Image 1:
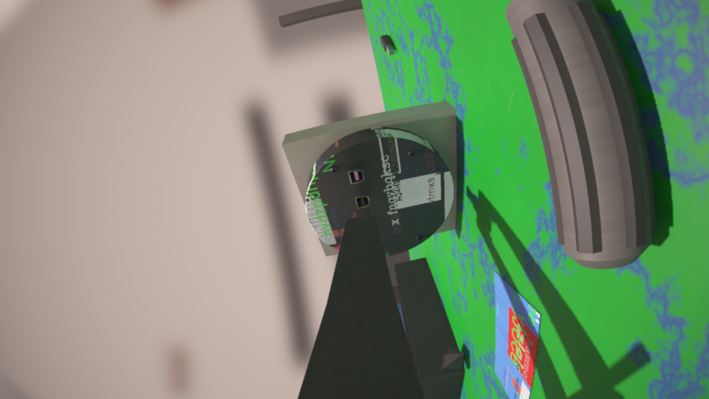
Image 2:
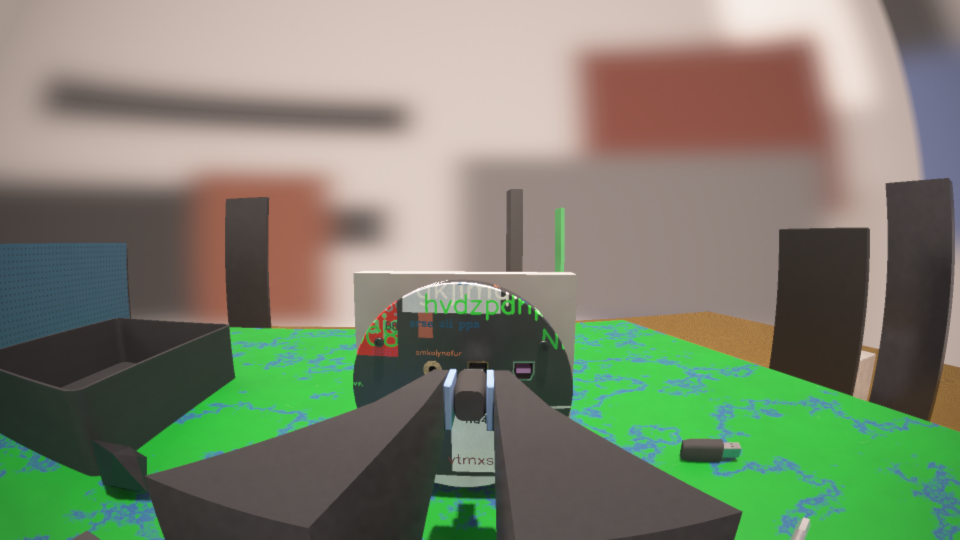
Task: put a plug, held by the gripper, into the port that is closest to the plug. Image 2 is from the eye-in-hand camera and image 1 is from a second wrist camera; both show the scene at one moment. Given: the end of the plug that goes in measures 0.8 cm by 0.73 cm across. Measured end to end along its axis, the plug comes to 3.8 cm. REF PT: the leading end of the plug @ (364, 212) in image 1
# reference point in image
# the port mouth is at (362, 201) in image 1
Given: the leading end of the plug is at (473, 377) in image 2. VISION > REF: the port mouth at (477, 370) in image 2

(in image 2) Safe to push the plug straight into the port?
Not yet. Tilt the plug's tail end 5° away from the camera, pivoting on its leading end. Move the plug 1.4 mm right. Then slide it straight in.
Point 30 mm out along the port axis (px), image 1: (367, 233)
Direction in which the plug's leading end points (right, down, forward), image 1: [-0.01, -0.60, 0.80]
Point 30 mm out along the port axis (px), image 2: (474, 395)
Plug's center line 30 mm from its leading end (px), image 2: (470, 399)
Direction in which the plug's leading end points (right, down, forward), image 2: [0.00, 0.02, 1.00]
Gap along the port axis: 9.5 mm
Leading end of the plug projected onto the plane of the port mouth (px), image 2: (474, 370)
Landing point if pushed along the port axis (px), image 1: (363, 203)
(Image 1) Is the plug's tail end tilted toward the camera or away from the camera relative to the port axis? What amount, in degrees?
Can't tell exactly from this view: probably between 26° toward and 6° away. I'd look again from closer, or from another side.
